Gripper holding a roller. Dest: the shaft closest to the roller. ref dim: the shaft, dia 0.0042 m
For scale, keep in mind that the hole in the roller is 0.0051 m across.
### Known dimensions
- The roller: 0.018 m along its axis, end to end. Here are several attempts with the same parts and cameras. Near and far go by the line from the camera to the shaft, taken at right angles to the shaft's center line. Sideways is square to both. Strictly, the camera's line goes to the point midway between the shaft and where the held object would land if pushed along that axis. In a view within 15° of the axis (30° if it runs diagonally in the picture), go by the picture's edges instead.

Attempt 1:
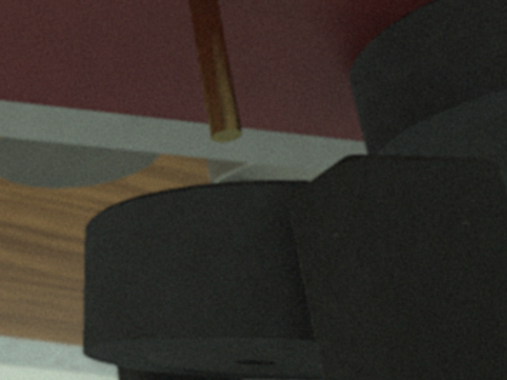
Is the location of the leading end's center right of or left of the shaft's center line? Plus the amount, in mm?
1 mm right
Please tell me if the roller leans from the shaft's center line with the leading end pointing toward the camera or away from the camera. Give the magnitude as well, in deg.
3.1° toward
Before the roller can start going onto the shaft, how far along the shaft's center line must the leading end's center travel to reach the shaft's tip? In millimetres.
14 mm

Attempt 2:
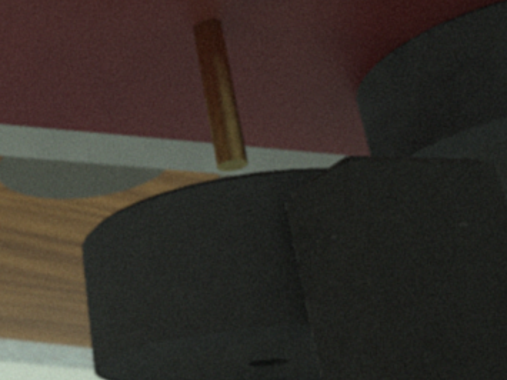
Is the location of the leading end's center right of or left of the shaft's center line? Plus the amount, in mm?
0 mm
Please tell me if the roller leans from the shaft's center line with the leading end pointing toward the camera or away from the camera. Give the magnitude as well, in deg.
0.0°
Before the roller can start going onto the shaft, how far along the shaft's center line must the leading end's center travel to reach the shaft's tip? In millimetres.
10 mm

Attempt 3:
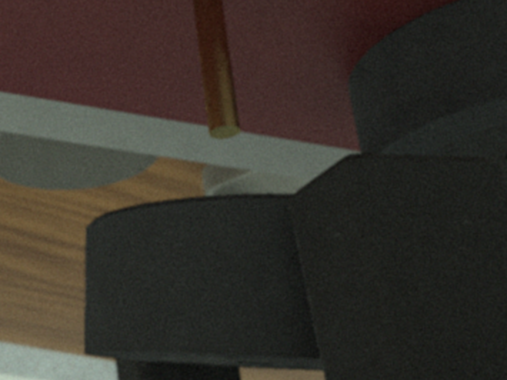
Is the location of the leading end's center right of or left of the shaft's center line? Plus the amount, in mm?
2 mm right
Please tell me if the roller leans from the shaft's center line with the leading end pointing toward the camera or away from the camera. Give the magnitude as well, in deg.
9.2° toward
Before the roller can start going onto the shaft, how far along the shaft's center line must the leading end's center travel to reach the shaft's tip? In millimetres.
14 mm
